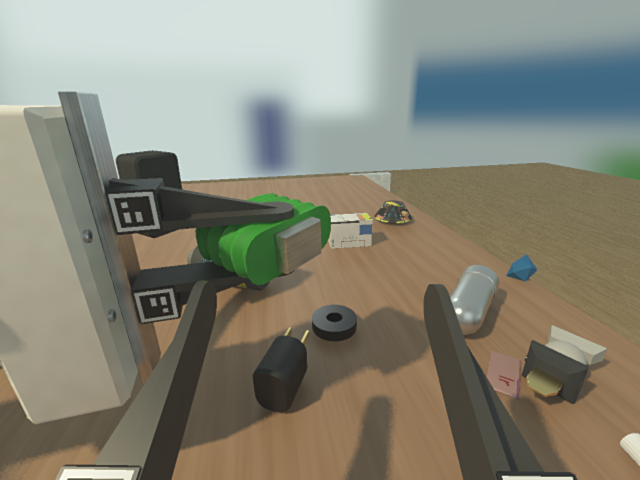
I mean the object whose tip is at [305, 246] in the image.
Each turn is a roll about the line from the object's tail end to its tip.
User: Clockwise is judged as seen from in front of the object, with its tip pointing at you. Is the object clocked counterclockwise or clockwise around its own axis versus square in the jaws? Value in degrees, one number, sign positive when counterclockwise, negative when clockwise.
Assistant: +3
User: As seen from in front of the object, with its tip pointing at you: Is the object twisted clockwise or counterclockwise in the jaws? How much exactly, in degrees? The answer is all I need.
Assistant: 3° counterclockwise
